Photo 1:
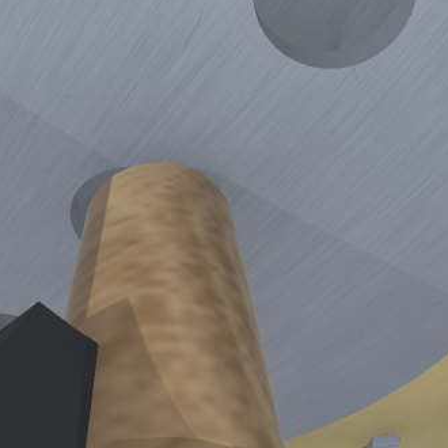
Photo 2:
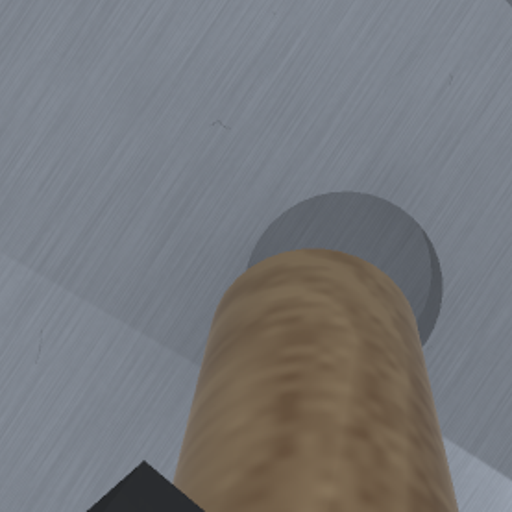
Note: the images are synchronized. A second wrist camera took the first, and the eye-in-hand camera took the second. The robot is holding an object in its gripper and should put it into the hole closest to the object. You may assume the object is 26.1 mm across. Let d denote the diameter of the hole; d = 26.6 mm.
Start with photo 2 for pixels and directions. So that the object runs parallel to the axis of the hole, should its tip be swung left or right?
left
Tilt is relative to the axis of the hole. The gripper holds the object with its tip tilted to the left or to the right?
The tip is tilted to the right.
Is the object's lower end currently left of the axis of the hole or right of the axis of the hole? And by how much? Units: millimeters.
left, 5.5 mm
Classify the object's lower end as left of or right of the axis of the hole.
left
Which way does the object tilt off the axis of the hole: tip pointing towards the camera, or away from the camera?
towards
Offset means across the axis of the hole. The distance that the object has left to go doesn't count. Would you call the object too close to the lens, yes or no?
No
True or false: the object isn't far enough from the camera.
False
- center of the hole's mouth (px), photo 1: [138, 221]
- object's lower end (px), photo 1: [158, 227]
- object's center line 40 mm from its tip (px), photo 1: [160, 397]
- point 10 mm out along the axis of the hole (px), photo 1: [132, 258]
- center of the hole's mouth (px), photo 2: [343, 290]
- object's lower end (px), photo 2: [314, 344]
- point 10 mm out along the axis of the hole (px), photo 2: [353, 318]
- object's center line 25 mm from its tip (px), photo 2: [312, 497]
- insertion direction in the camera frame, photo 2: [-0.07, -0.05, 1.00]
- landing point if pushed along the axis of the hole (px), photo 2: [310, 325]
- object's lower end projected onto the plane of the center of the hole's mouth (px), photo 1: [161, 205]
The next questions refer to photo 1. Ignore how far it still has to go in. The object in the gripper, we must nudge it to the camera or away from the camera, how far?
Away from the camera, 5.0 mm.
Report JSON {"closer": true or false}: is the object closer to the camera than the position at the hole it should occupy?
{"closer": true}
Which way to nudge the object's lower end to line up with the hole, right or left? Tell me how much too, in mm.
left, 4.0 mm
